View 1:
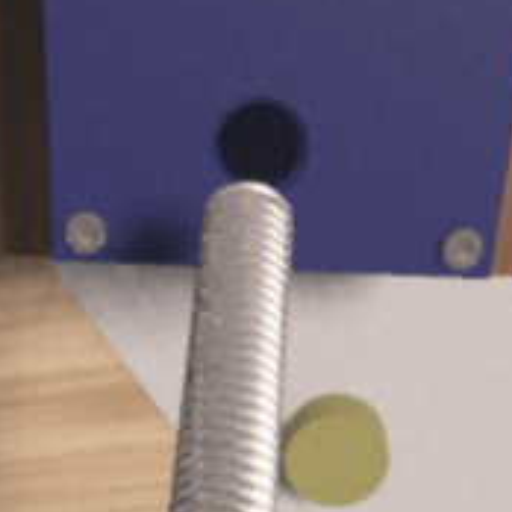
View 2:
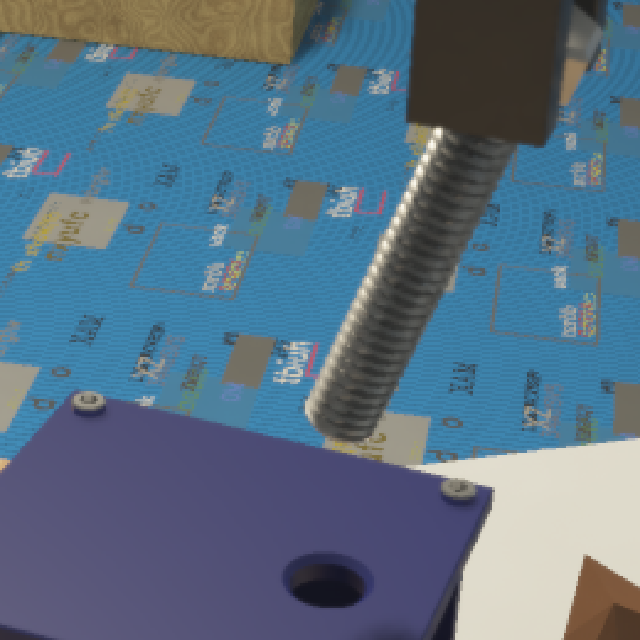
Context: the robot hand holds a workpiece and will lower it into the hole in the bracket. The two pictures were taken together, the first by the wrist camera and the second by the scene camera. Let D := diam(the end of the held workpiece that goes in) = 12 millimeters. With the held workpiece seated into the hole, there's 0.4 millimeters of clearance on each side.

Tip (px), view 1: [248, 218]
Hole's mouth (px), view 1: [258, 149]
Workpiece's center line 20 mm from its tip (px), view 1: [239, 320]
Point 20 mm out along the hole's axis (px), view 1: [259, 190]
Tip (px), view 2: [338, 420]
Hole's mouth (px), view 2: [328, 579]
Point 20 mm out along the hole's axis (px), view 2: [336, 479]
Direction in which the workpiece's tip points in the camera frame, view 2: [-0.35, 0.76, 0.55]
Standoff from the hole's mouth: 32.0 mm
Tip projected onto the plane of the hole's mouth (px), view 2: [325, 585]
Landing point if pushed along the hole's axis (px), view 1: [248, 148]
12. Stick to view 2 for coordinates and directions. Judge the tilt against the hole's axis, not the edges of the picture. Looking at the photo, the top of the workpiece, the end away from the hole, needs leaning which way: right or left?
left
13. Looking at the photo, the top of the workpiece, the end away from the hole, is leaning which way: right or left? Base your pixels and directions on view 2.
right
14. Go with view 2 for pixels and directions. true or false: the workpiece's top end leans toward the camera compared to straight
true
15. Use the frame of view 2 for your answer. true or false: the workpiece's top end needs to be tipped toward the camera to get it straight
false
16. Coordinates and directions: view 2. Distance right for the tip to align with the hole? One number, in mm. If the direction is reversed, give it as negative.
0.4
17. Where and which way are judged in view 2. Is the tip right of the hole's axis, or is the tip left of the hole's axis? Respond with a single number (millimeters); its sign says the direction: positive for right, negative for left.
-0.4
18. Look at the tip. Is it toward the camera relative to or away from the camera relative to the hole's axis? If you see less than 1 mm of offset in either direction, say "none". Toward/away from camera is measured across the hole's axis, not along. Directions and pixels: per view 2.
Toward
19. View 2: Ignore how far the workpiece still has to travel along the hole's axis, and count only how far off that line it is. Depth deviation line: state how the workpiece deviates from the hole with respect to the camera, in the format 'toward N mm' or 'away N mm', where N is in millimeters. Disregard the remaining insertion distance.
toward 1.5 mm
